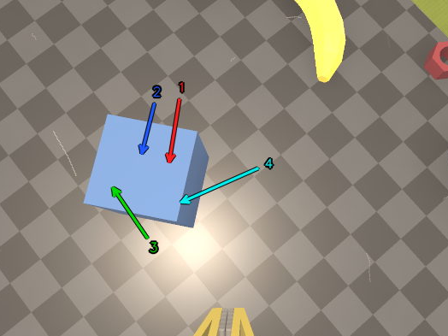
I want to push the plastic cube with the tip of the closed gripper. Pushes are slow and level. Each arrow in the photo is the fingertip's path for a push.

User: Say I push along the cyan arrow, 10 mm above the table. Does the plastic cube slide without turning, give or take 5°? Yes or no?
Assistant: No
